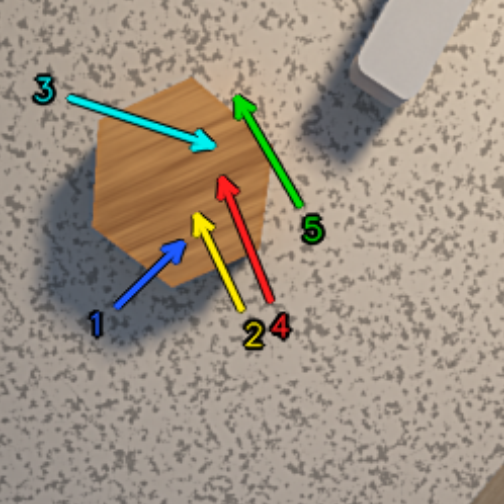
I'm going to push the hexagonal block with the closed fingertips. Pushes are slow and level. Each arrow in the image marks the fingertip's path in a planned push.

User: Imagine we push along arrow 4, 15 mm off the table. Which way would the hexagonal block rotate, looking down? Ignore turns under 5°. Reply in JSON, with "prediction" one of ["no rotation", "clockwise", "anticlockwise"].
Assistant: {"prediction": "anticlockwise"}
